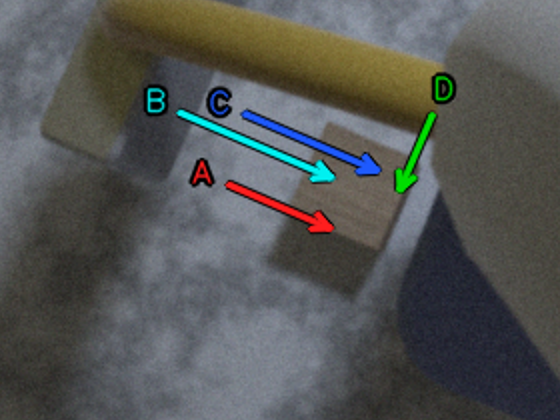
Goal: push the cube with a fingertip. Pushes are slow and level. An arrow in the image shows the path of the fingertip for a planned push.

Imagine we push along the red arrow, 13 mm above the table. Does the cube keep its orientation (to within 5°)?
No.

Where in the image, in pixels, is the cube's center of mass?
[356, 188]
